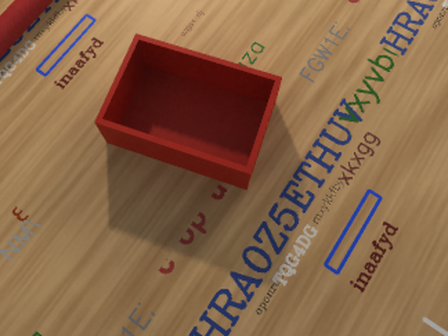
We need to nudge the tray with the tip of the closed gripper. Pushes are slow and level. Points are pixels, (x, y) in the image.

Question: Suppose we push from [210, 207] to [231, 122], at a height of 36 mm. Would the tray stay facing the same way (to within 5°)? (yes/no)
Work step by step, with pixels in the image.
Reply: In the image, it goes mostly up.
The center of mass is at [191, 113]. Projected to the push's height, it's at [189, 102].
The push's line passes right of the center of mass.
Pushing up, right of the center of mass, turns it counterclockwise.
Answer: no
